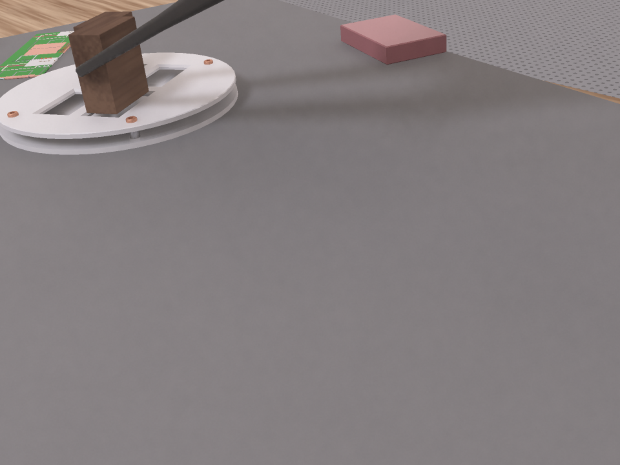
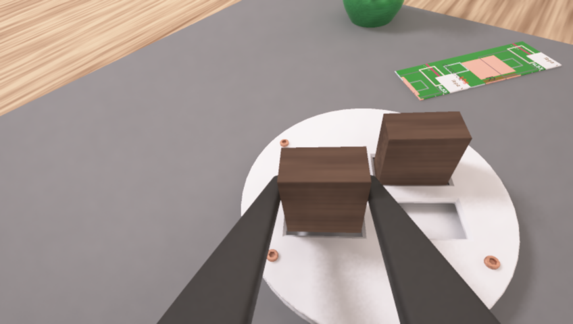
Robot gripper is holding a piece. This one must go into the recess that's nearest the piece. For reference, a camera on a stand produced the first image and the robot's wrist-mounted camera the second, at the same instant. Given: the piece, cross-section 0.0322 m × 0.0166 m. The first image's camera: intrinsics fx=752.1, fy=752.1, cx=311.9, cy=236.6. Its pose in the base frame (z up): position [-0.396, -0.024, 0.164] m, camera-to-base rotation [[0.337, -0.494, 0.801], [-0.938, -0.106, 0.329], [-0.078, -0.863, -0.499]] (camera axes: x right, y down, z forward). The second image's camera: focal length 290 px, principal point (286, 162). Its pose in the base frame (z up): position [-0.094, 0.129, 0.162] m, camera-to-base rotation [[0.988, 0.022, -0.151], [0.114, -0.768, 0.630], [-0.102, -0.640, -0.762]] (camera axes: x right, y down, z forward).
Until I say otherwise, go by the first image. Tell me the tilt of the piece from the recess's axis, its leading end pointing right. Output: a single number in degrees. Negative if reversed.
0

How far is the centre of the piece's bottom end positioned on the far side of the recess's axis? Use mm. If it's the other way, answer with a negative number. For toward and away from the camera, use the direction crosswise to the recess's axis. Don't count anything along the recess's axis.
0.0

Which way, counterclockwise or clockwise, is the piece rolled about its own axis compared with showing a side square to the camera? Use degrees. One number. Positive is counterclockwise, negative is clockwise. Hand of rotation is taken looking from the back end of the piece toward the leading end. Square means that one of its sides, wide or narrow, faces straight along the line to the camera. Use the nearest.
-34
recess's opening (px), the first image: (119, 103)
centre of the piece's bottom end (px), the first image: (118, 102)
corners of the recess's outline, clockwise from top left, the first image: (84, 114), (120, 90), (151, 91), (117, 116)
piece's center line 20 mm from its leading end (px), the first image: (110, 62)
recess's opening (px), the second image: (323, 216)
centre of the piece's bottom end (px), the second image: (323, 215)
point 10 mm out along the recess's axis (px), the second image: (323, 205)
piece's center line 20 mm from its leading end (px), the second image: (323, 191)
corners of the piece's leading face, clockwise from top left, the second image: (290, 200), (357, 200), (360, 233), (287, 231)
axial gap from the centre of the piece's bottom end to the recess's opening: 0.5 mm
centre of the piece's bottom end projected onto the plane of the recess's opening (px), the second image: (323, 216)
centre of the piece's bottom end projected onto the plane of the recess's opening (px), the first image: (119, 103)
